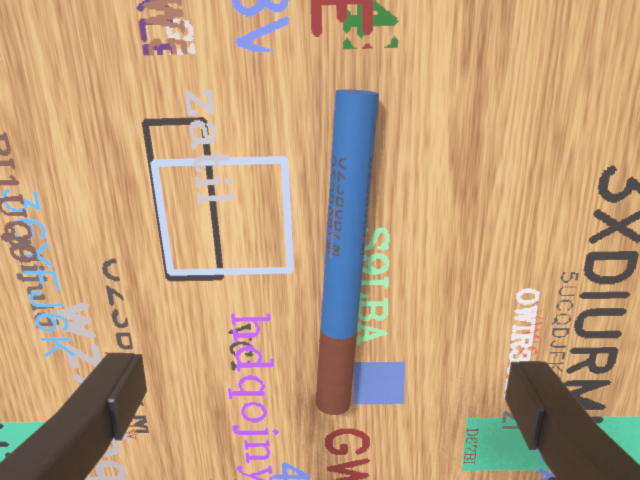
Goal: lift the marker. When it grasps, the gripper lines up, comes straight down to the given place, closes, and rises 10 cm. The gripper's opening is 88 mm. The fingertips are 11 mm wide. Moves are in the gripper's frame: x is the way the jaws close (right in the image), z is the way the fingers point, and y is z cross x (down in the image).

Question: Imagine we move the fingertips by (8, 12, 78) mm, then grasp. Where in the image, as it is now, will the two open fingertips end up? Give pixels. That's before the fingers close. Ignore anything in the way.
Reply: (234, 279) and (459, 283)

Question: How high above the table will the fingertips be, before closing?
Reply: 21 mm

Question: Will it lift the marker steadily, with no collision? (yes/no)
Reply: no

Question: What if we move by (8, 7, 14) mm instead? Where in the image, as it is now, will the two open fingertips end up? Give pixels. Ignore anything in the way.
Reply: (194, 363) and (517, 369)

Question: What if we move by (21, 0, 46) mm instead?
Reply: (257, 288) and (528, 293)

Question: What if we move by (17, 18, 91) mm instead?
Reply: (263, 276) and (473, 280)

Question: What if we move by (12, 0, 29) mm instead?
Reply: (217, 313) and (515, 319)

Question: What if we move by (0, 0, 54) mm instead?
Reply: (196, 276) and (455, 281)
